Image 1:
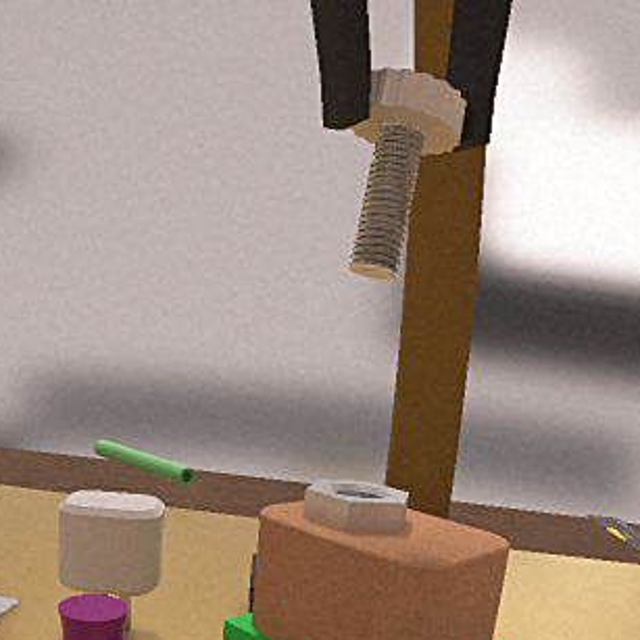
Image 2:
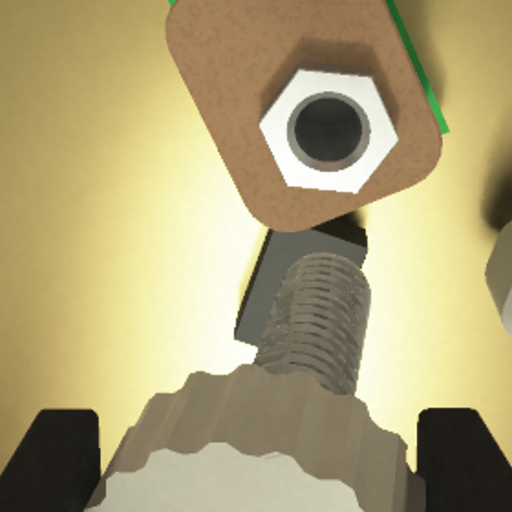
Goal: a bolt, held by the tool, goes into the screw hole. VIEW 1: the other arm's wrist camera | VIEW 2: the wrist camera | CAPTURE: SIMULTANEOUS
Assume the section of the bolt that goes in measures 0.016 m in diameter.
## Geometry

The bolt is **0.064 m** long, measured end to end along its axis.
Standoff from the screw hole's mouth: 68.1 mm
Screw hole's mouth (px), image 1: (358, 490)
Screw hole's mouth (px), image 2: (328, 132)
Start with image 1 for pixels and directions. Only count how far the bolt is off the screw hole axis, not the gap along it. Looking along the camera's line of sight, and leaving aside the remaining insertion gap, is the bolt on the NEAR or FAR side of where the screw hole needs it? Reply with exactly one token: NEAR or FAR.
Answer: FAR
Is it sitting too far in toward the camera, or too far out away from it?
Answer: Too far out away from it
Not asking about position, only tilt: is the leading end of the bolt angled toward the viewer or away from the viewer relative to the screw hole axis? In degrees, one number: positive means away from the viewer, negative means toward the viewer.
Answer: -7
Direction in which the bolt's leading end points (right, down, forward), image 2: [0.21, -0.28, 0.94]
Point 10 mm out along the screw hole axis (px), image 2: (328, 144)
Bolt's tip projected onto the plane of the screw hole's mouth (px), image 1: (349, 484)
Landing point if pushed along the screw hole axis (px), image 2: (324, 165)
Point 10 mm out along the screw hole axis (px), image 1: (362, 459)
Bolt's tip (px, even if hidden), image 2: (327, 291)
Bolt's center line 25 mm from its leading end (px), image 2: (304, 377)
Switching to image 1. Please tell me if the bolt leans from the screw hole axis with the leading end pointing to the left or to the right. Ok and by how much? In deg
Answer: Left, 6°
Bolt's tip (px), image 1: (372, 273)
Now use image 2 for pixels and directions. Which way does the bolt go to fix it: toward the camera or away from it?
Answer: Toward the camera, 8.4 mm.
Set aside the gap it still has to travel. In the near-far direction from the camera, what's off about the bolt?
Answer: It's too far from the camera.
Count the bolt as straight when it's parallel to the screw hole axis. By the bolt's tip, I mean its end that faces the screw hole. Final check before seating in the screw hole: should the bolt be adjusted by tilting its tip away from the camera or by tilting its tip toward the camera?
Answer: It should be adjusted by tilting its tip 3° away from the camera.
